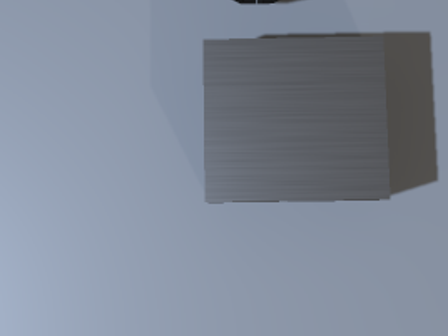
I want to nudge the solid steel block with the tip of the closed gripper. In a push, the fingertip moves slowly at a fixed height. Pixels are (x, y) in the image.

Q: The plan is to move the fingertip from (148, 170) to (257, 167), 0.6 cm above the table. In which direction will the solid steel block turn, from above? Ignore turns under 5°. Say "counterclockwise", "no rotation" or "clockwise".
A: counterclockwise
